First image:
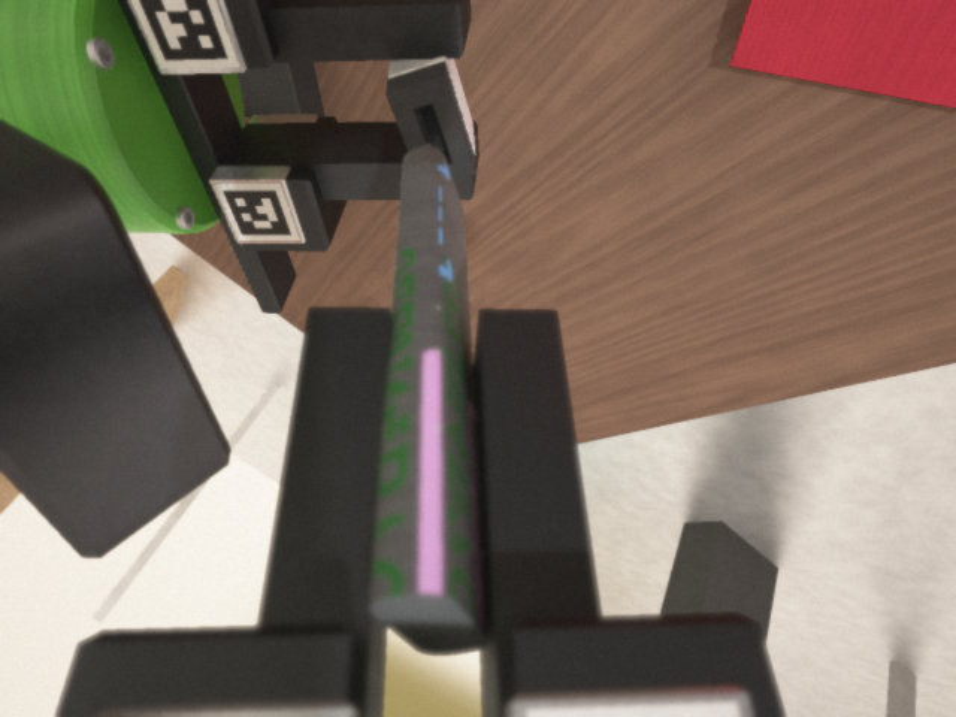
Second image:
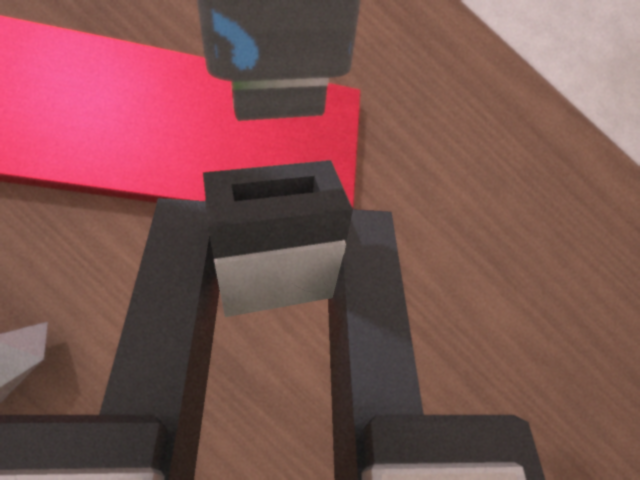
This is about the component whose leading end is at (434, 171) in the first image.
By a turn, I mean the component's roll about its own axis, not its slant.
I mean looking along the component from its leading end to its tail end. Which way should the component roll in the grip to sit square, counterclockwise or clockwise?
counterclockwise
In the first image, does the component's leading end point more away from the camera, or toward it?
away
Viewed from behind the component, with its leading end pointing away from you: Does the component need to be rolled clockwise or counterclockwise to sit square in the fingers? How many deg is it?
clockwise, 19 deg
